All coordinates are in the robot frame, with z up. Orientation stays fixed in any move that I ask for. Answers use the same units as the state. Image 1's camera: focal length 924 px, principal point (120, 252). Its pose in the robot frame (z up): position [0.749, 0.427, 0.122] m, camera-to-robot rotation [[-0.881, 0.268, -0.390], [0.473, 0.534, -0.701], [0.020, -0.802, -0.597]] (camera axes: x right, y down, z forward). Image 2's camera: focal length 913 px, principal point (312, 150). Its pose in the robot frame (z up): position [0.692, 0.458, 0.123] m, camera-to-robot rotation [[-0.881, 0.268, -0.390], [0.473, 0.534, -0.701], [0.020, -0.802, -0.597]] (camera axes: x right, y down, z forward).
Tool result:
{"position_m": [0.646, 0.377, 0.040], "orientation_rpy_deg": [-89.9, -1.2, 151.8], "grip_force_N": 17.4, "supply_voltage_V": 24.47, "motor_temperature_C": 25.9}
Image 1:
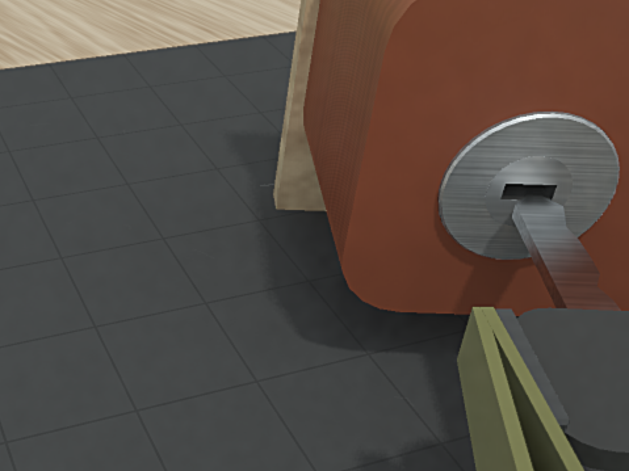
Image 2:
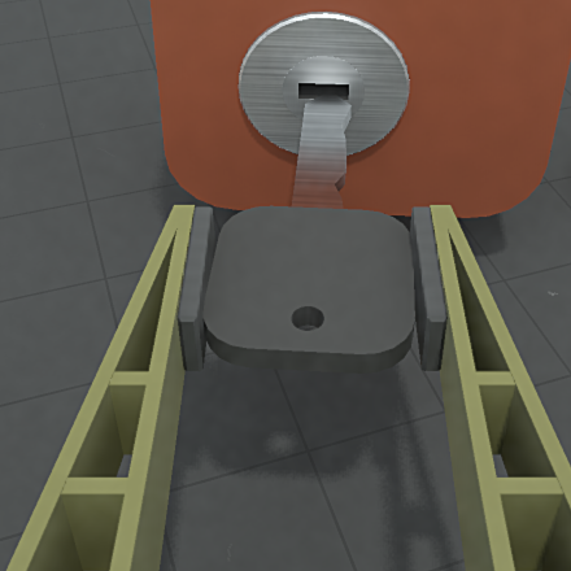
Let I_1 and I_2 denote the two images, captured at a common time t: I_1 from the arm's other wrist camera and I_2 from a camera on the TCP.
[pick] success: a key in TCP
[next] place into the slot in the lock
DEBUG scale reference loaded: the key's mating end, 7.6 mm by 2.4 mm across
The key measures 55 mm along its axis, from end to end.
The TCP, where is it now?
[0.646, 0.377, 0.040]

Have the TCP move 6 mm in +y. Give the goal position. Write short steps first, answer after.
Now at [0.646, 0.377, 0.040]
Move by [0.000, 0.006, 0.000]
x: 0.646 + 0.000 = 0.646
y: 0.377 + 0.006 = 0.383
z: 0.040 + 0.000 = 0.040
=> [0.646, 0.383, 0.040]
